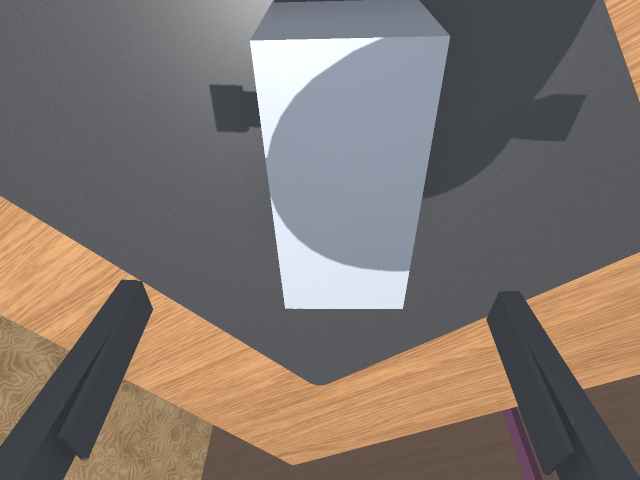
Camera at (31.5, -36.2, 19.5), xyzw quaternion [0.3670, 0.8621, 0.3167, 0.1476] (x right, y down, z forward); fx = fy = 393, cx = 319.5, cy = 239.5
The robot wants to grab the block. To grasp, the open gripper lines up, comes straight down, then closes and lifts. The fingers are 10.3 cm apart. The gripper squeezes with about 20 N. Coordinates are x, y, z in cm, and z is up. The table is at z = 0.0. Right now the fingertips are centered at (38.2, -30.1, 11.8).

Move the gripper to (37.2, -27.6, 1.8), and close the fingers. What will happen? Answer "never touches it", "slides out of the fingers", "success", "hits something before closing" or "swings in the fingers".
success
